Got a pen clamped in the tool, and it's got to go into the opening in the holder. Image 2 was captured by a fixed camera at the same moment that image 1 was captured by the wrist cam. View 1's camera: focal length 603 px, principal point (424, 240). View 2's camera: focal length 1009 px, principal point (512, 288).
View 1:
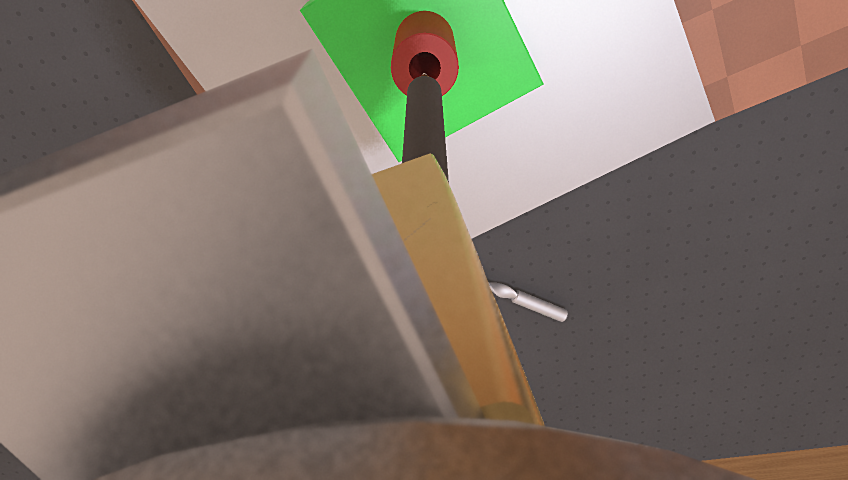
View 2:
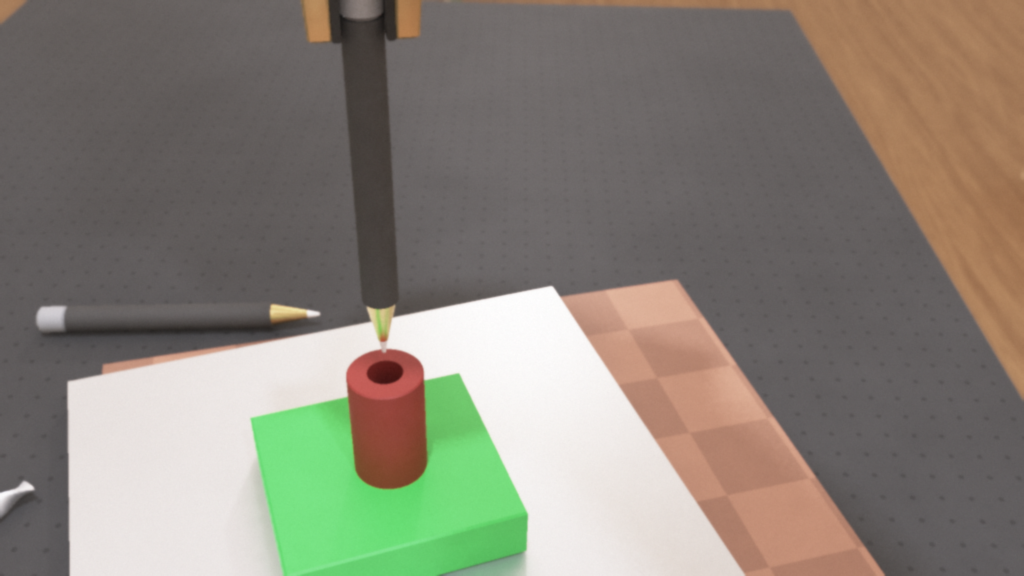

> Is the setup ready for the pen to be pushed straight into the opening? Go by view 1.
Yes. It's lined up and straight, so slide it straight in.
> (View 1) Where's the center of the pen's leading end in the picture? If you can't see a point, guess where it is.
(424, 74)
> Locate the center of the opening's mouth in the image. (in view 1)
(424, 68)
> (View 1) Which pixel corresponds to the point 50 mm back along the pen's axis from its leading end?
(424, 136)
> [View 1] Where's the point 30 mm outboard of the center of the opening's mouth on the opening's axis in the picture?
(424, 99)
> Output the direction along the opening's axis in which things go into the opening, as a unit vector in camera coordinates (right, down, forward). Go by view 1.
[0.00, -0.52, 0.85]
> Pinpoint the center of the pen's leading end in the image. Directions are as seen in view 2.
(384, 351)
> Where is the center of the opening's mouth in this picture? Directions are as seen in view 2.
(385, 372)
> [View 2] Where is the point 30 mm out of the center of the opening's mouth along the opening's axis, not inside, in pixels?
(379, 282)
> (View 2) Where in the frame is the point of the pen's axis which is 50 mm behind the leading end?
(373, 189)
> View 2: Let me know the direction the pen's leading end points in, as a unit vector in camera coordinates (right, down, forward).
[-0.02, 0.81, 0.58]
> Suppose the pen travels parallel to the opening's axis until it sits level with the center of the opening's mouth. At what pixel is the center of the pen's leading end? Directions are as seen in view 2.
(385, 372)
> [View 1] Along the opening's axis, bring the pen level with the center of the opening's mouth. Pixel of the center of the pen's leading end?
(424, 68)
